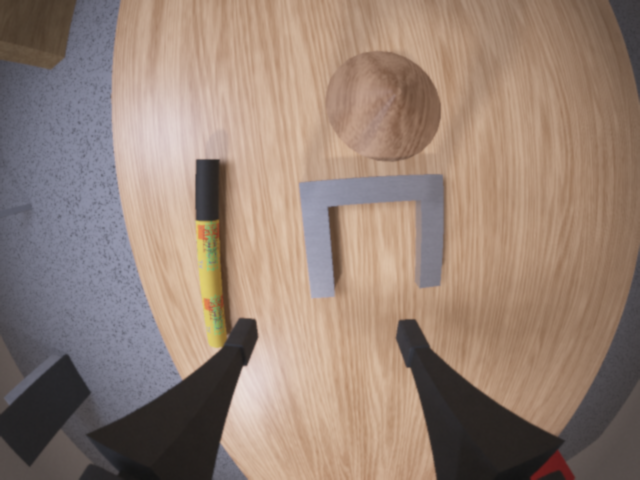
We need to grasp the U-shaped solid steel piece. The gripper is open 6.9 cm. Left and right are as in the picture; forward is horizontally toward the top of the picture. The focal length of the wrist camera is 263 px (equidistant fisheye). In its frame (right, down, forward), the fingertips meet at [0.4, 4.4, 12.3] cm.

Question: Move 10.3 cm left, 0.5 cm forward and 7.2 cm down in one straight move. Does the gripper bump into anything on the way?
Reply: Yes

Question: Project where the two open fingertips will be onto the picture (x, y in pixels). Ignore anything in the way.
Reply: [164, 264] and [237, 267]

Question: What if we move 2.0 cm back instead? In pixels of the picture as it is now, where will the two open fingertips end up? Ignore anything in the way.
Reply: [262, 358] and [391, 359]

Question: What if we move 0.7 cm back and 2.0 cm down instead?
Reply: [267, 318] and [387, 319]
